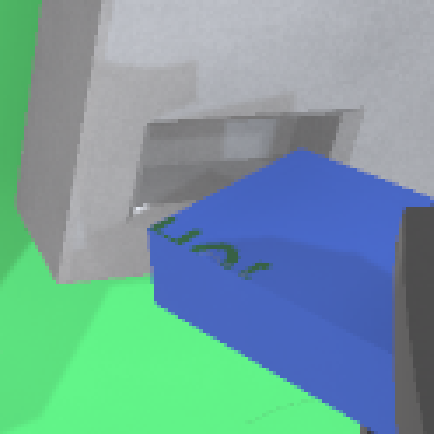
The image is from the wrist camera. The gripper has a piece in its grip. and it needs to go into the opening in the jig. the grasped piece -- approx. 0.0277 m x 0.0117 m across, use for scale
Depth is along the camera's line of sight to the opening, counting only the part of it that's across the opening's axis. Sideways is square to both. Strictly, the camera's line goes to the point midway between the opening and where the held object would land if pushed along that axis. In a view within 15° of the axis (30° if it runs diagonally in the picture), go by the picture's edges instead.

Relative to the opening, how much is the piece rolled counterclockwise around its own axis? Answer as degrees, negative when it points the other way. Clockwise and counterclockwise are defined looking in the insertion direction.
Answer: 11

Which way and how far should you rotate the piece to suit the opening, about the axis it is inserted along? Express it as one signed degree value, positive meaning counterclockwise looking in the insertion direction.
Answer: -11°

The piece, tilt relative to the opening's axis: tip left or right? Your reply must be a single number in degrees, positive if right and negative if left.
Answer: -21

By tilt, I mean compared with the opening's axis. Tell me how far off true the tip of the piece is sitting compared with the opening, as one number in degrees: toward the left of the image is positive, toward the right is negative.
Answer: 21°

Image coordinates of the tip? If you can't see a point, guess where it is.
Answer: [225, 222]

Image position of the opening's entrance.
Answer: [246, 167]

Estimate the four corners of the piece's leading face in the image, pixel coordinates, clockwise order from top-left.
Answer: [148, 228], [293, 152], [295, 216], [155, 294]

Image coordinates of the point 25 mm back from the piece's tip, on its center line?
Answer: [377, 294]

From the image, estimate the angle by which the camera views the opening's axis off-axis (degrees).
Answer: 44°

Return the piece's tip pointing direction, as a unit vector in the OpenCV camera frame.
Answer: [-0.53, -0.33, 0.78]

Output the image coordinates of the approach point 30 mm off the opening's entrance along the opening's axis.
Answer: [361, 302]

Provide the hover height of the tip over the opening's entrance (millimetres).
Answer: 6 mm

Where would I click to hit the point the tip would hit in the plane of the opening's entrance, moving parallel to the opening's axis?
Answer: [205, 196]

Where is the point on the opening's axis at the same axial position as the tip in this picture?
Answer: [267, 191]

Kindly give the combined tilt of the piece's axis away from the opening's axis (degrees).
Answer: 21°
